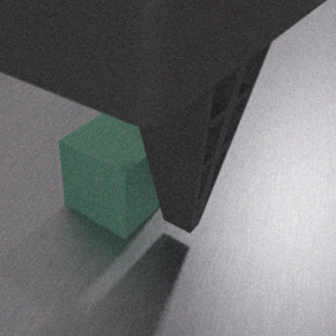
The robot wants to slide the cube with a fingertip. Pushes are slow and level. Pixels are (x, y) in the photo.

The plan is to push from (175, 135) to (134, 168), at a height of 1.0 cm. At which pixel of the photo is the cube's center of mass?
(117, 169)

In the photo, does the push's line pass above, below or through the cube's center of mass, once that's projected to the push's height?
Through it

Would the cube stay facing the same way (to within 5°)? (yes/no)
yes
